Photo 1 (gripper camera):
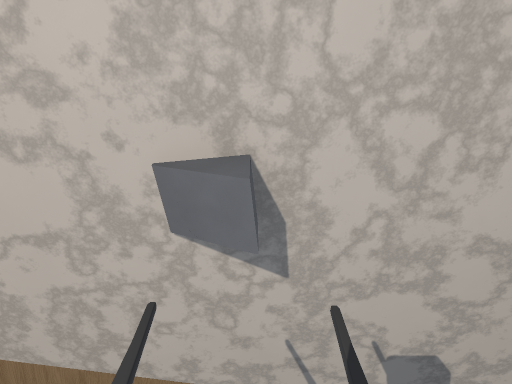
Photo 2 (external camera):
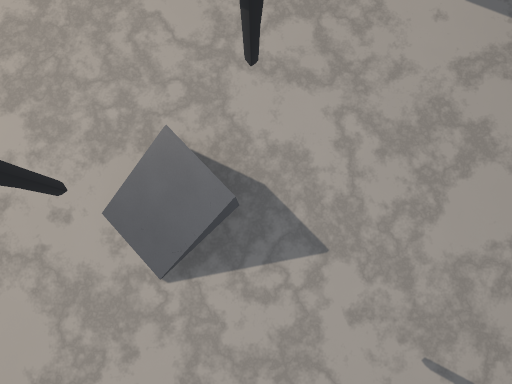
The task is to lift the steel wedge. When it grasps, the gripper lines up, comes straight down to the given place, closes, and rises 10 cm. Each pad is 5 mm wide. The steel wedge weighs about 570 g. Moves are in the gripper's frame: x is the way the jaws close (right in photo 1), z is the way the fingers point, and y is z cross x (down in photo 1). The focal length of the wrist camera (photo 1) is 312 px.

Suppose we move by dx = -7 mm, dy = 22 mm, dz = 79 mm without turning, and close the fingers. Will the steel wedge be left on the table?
Yes

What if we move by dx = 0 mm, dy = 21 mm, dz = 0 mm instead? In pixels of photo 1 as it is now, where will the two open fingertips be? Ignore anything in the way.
(161, 336) and (323, 339)

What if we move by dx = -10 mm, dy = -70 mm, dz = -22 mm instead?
(64, 187) and (354, 195)

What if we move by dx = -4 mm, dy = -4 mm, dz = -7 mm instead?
(141, 311) and (327, 315)

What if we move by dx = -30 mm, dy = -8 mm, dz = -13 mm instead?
(64, 318) and (264, 321)

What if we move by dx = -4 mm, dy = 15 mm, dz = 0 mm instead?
(151, 327) and (317, 329)

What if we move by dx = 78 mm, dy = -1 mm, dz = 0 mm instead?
(334, 306) and (504, 309)
